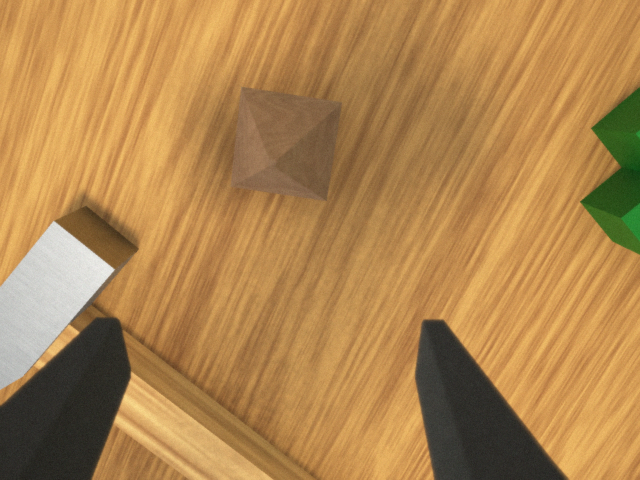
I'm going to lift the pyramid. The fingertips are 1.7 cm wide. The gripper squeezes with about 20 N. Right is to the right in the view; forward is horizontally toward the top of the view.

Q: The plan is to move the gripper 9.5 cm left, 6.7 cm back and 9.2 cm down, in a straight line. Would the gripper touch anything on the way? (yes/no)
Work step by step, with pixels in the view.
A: Path of the gripper's tip: [272, 346] to [70, 390]
Height above the table: 13.1 cm to 3.9 cm
Nothing is in the way.
Answer: no
